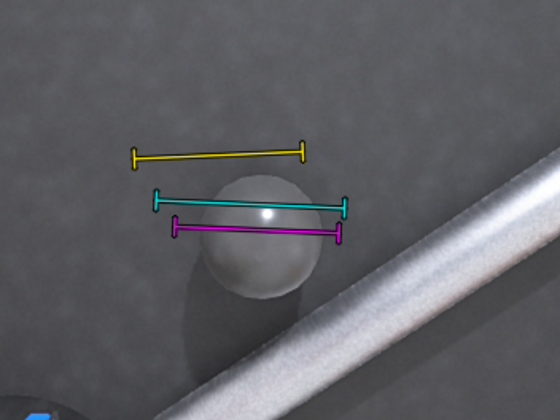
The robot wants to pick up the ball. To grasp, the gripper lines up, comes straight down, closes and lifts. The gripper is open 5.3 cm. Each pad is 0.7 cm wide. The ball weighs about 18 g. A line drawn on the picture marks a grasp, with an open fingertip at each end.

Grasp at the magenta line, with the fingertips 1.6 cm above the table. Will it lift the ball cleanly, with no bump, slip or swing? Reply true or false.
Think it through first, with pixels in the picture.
Open fingertips: [174, 226] and [338, 233]
Way in: clear.
The fingers overlap it by 2.3 cm from their tips.
Width at the pads: 3.8 cm
Once gripped, the pads press on it head-on.
Weight: about 18 g
Center of mass: [261, 236], 0.1 cm horizontally from the middle of where it's gripped
The pads can hold that.
Answer: true
